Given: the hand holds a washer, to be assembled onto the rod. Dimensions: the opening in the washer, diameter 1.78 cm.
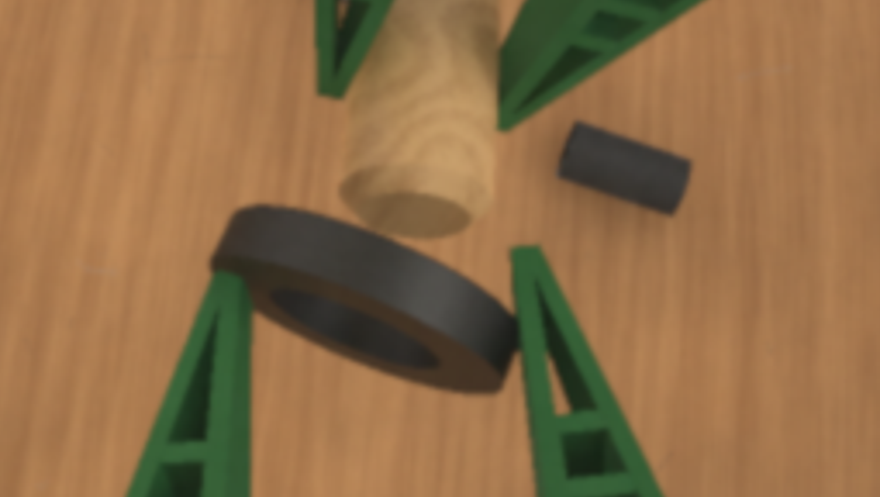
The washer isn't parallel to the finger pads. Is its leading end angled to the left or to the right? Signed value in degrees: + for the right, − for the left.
+26.1
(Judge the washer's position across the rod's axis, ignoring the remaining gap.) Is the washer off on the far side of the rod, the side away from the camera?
Yes
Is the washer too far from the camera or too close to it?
Too far from the camera, by 2 mm.
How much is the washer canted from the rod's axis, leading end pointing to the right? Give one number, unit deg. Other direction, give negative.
+17.6
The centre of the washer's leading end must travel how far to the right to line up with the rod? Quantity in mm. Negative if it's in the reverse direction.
+3
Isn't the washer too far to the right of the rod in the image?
No
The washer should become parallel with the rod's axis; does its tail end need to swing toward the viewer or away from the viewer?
Toward
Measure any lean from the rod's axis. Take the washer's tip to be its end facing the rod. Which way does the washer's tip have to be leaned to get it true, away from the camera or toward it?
Away
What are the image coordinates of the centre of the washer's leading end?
(375, 279)
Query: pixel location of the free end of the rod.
(413, 216)
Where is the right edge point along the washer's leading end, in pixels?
(522, 337)
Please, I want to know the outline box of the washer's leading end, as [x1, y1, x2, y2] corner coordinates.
[231, 203, 524, 346]
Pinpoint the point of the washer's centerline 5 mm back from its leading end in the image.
(355, 326)
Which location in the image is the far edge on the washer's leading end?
(378, 318)
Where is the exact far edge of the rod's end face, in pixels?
(411, 238)
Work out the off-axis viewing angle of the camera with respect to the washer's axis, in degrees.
75.4
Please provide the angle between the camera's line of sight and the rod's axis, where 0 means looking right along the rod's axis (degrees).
66.0
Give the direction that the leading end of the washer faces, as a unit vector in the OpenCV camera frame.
[0.37, -0.84, 0.38]
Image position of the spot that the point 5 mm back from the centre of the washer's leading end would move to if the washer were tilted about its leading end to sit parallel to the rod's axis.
(371, 328)
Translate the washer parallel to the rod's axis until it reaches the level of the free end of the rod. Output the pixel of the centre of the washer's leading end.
(380, 221)
